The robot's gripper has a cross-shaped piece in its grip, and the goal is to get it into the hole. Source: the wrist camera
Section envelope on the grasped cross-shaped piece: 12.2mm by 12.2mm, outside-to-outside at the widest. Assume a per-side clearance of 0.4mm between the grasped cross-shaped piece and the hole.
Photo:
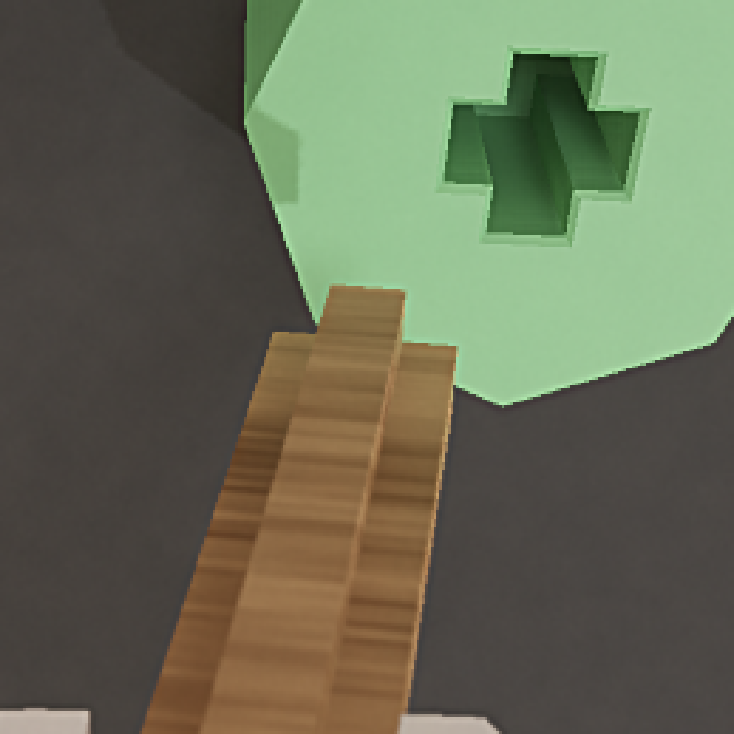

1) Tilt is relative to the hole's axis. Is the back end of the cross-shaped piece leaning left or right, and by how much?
Left, 8°

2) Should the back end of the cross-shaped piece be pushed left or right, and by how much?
Right, 8°

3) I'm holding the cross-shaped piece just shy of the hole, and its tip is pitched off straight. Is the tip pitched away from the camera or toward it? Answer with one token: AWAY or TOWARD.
AWAY

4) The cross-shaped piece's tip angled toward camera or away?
away

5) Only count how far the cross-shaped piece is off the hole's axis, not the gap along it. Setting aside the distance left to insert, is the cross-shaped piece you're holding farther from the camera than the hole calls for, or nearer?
Farther

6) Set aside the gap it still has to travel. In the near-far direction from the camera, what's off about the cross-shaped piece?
It's too far from the camera.

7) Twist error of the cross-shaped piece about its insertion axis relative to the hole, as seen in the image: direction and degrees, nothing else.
counterclockwise 2°

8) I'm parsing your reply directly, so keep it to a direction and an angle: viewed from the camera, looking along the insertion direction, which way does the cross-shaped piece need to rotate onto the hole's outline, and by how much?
clockwise 2°

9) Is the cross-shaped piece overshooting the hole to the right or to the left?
left

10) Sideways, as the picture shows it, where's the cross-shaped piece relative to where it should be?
Too far left

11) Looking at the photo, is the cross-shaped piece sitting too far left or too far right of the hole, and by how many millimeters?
Too far left, 14.6 mm
